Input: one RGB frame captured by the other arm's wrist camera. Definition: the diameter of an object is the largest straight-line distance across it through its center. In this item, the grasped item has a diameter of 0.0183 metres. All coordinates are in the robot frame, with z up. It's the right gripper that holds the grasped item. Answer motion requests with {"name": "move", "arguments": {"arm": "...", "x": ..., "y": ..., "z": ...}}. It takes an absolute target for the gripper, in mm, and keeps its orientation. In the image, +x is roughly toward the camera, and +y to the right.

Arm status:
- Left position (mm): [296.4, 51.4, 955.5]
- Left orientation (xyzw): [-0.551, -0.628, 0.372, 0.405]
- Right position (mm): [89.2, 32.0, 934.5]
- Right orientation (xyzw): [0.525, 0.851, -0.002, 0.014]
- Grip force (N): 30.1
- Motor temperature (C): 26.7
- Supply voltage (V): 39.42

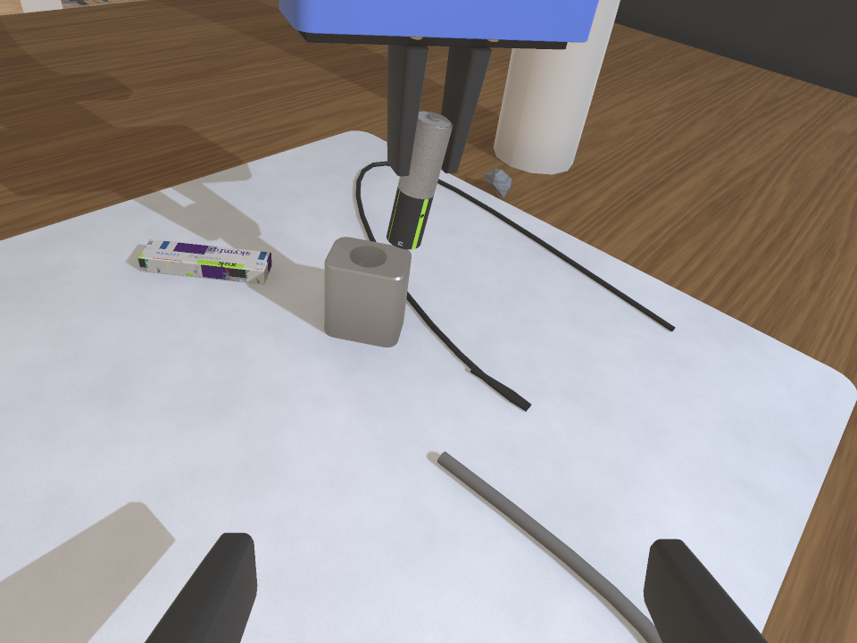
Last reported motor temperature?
26.7 C
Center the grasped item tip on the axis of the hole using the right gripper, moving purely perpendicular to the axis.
{"name": "move", "arguments": {"arm": "right", "x": 83.1, "y": 13.6, "z": 934.5}}
